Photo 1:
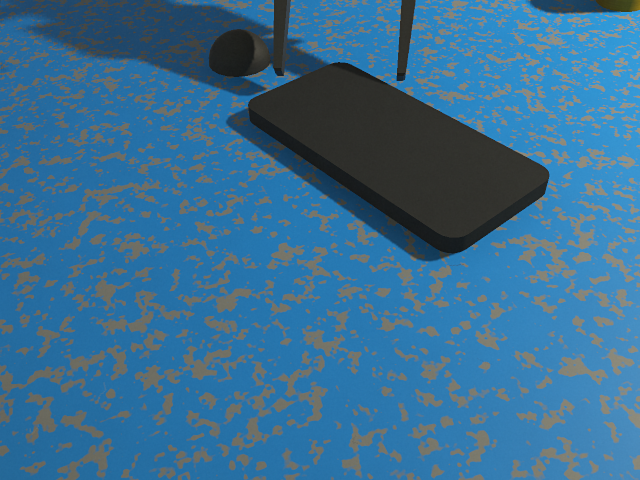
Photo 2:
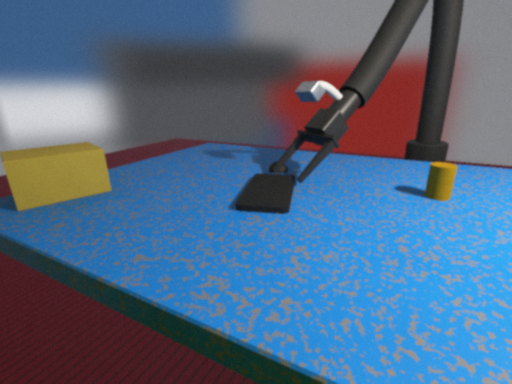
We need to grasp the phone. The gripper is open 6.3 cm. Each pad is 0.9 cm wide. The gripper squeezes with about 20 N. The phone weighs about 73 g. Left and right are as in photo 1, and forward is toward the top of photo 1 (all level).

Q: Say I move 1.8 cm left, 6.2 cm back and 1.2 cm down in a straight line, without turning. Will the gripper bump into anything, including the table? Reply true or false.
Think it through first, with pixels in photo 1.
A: Path of the gripper's tip: (339, 75) to (305, 159)
Height above the table: 1.0 cm to -0.1 cm
After 0.7 cm, a finger hits the phone at (393, 87).
Answer: true
